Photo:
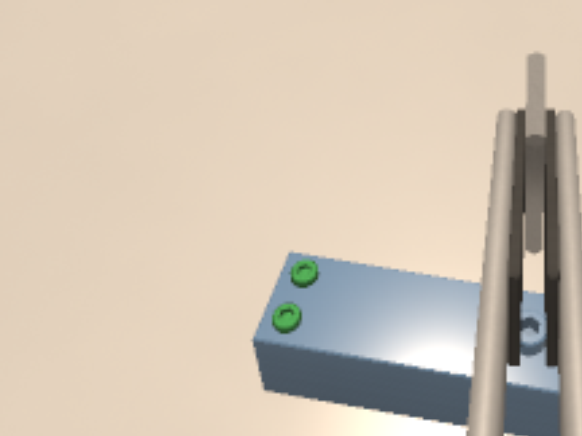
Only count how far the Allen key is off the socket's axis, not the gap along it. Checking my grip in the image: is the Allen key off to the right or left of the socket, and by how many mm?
Left, 1 mm

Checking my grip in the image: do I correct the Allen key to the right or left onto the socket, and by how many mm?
Right, 1 mm

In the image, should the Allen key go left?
No

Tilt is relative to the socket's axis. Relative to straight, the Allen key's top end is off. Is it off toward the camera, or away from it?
toward

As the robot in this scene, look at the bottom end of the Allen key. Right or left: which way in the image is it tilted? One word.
right

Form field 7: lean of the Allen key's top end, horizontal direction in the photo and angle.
Left, 2°
